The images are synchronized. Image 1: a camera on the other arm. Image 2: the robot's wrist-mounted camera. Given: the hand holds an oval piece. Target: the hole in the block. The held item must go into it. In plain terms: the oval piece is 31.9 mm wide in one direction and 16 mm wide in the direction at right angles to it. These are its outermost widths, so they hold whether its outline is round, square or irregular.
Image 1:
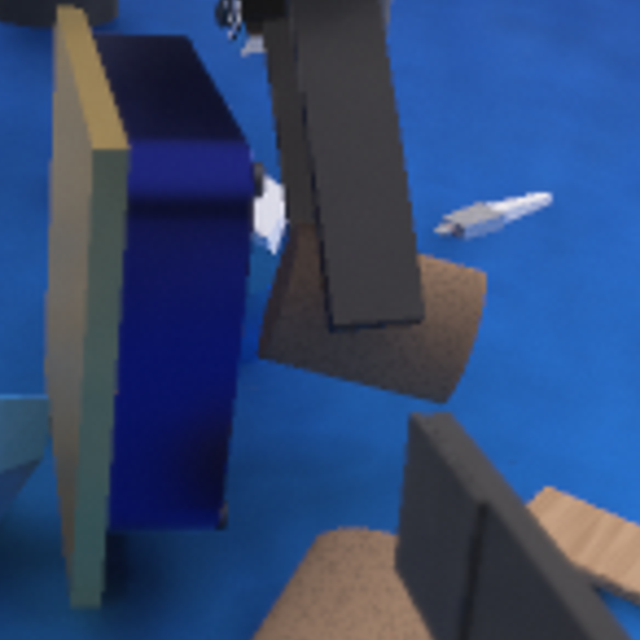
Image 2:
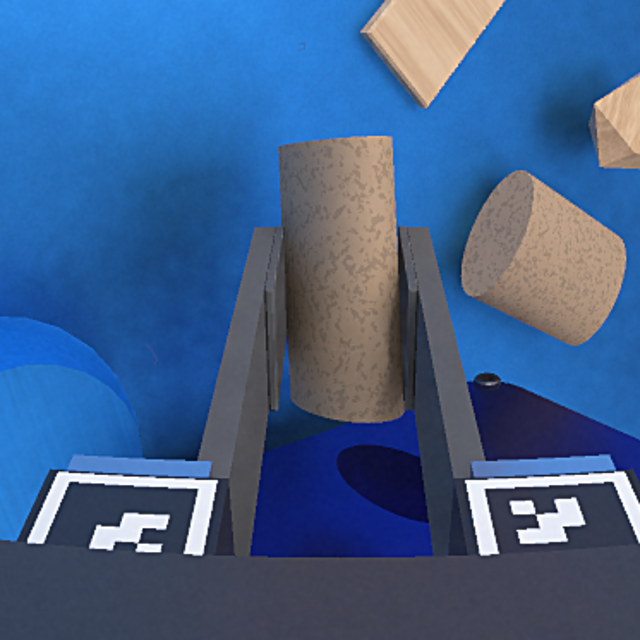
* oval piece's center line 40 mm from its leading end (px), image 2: (333, 169)

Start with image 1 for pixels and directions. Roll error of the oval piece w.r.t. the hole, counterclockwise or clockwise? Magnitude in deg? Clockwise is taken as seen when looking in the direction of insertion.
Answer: clockwise, 12 degrees
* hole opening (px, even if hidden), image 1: (191, 318)

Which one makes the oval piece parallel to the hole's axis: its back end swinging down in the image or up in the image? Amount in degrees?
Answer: up, 14 degrees
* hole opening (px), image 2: (401, 481)
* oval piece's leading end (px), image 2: (344, 402)

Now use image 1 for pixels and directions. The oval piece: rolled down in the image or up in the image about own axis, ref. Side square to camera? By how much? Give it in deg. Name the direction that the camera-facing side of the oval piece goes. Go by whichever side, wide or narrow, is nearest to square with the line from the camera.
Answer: down, 10 degrees

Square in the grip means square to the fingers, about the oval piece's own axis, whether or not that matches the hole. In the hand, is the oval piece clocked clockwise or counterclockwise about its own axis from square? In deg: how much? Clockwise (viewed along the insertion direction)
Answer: counterclockwise, 24 degrees
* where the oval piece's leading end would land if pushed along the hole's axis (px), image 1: (182, 289)
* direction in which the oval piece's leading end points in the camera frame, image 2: [0.05, 1.00, -0.05]
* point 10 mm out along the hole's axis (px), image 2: (402, 436)
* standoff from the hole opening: 21.4 mm
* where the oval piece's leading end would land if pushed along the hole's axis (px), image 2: (346, 505)
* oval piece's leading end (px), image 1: (278, 290)

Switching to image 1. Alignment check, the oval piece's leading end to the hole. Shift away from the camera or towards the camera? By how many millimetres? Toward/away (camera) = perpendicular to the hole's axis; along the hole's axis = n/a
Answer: towards, 11.7 mm

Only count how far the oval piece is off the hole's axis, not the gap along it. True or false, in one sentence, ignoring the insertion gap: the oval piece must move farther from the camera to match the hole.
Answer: False, it must not move farther from the camera.
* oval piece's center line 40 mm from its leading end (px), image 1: (444, 333)
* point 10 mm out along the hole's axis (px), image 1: (238, 318)

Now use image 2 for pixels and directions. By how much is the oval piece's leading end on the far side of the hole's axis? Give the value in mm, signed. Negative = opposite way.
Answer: -8.4

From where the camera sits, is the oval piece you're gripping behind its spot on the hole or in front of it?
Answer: In front

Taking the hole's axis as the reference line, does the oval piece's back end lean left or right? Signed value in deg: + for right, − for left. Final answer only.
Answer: -3

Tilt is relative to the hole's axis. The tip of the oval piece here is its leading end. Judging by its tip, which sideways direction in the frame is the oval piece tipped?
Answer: Right
